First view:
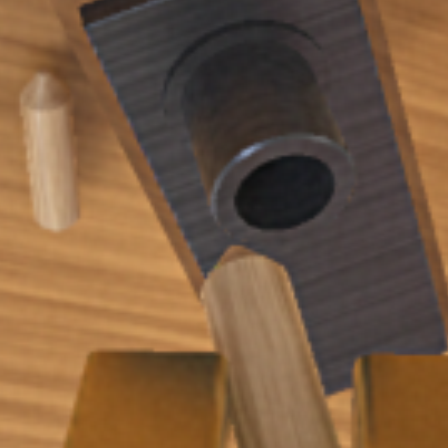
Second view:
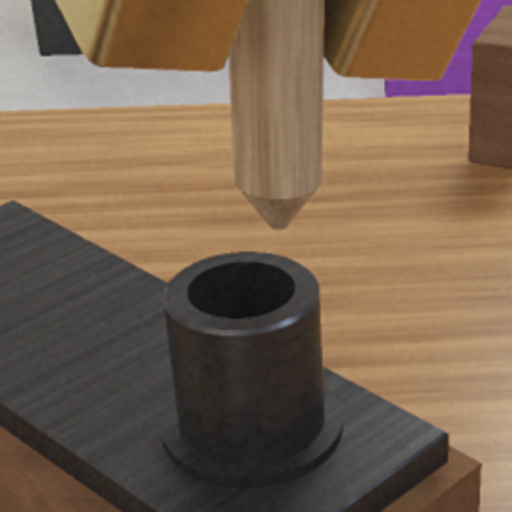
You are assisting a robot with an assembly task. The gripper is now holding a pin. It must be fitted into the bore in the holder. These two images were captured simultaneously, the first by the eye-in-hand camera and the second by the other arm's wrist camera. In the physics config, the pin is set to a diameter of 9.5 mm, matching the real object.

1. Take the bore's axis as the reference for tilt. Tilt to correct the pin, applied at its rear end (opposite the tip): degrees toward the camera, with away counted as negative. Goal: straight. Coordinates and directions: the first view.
-1.6°

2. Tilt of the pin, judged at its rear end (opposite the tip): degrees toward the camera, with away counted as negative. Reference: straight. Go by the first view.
1.6°

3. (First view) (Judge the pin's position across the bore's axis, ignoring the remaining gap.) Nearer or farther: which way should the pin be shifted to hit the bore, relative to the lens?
Nearer

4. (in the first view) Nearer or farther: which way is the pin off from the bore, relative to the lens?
Farther

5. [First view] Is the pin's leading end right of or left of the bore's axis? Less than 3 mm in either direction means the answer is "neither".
left

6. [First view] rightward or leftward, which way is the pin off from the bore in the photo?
leftward
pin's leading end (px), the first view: [235, 251]
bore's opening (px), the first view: [285, 193]
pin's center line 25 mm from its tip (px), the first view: [284, 433]
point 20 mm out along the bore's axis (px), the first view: [335, 329]
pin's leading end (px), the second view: [278, 225]
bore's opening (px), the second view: [241, 289]
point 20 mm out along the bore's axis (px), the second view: [226, 113]
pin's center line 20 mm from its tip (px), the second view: [276, 48]
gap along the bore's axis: 4 mm
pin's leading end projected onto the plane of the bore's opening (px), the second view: [280, 258]
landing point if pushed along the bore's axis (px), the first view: [226, 225]
